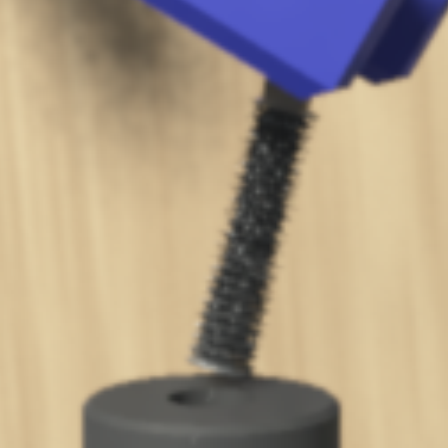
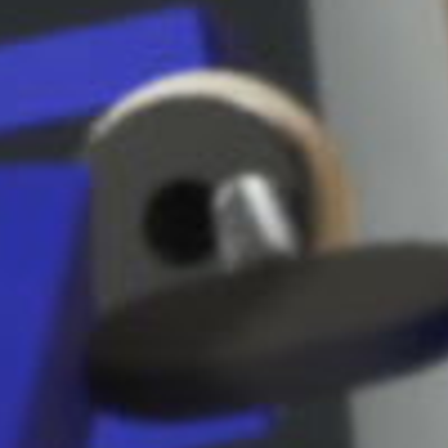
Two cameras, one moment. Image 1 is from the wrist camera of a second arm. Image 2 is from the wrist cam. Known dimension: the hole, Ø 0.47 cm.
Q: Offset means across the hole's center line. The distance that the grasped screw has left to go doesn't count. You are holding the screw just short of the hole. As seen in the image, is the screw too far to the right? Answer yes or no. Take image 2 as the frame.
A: Yes
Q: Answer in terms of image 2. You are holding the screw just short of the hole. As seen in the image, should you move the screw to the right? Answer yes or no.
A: No
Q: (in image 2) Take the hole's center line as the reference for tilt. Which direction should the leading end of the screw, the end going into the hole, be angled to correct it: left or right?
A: right
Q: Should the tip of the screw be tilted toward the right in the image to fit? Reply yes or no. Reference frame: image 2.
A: yes
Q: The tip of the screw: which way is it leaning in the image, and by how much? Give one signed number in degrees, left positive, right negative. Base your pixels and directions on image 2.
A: 8.3°
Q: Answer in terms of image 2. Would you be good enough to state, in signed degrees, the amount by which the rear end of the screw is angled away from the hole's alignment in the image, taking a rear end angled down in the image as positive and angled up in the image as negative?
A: +12.7°
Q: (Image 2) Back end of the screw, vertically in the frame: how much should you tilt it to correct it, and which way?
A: 12.7°, up
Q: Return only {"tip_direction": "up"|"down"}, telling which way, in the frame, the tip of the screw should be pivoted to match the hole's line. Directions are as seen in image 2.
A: {"tip_direction": "down"}
